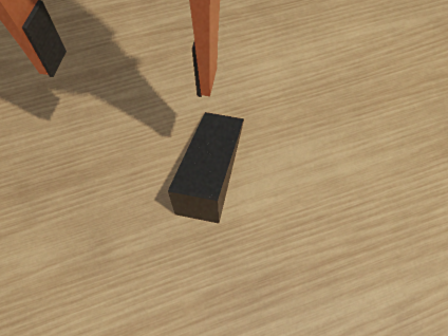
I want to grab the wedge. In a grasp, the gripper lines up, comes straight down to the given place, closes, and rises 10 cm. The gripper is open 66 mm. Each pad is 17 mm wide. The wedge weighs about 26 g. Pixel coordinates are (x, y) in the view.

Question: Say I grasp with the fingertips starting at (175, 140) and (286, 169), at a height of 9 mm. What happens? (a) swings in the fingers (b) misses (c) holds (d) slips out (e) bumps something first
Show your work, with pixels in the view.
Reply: Way in: clear.
The fingers overlap it by 9 mm from their tips.
Width at the pads: 26 mm
Once gripped, the pads press on it head-on.
Weight: about 26 g
Center of mass: (207, 170), 13 mm horizontally from the middle of where it's gripped
The pads can hold that.
Answer: c
